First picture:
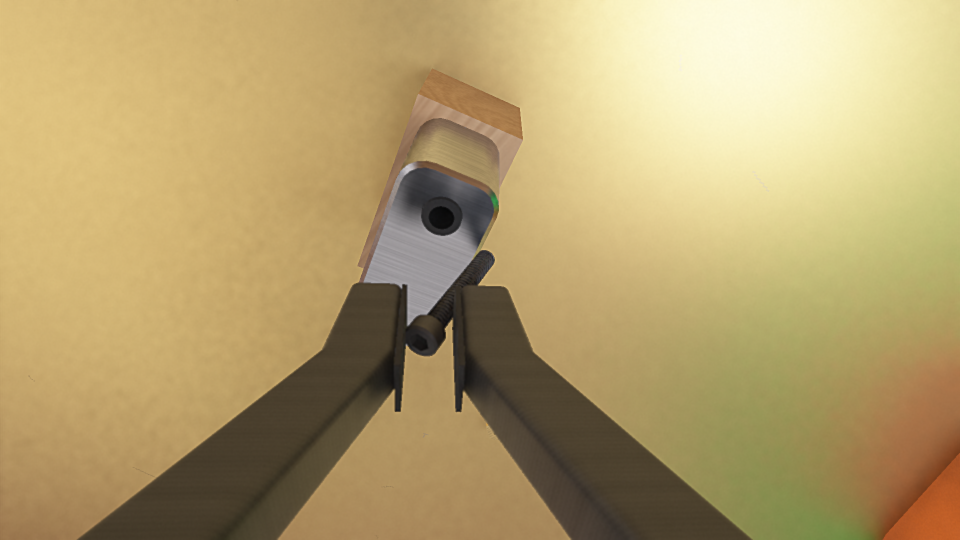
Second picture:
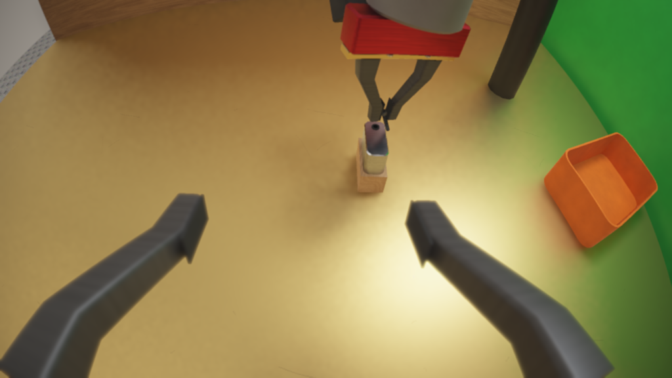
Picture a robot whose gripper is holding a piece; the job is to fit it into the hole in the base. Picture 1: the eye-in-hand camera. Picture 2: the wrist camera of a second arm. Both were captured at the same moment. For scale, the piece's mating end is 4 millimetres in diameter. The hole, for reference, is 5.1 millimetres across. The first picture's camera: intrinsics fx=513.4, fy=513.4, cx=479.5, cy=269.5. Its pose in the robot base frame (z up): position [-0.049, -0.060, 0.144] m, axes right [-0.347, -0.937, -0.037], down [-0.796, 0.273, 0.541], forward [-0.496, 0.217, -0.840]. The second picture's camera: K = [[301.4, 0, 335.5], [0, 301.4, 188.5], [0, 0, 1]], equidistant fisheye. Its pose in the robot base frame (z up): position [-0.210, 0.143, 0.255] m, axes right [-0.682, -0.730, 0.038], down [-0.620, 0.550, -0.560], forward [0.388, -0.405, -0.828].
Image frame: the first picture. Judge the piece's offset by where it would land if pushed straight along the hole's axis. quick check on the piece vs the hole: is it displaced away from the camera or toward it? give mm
away from the camera, 7.3 mm

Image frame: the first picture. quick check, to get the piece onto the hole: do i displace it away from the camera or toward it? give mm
toward the camera, 7.3 mm

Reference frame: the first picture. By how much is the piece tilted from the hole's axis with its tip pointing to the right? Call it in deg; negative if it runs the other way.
21

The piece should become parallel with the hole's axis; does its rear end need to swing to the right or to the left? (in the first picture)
right
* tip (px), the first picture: [486, 257]
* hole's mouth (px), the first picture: [441, 217]
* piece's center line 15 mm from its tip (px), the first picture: [454, 297]
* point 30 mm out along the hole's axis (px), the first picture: [420, 311]
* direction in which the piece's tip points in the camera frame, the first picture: [0.39, -0.49, 0.78]
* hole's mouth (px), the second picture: [375, 126]
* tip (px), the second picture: [387, 129]
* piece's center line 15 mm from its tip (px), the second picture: [385, 120]
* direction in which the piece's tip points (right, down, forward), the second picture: [0.29, 0.42, 0.86]
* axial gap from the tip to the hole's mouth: 0.8 mm
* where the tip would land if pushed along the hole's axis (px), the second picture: [387, 130]
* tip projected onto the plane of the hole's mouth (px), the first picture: [486, 256]

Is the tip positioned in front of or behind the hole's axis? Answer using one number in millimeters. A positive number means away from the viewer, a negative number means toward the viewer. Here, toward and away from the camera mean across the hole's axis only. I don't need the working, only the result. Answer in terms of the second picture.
-1.5

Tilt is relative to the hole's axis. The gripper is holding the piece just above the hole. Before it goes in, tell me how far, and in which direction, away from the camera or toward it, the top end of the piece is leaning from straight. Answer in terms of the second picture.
13 degrees, toward the camera

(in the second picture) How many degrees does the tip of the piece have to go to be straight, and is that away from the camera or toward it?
13°, toward the camera
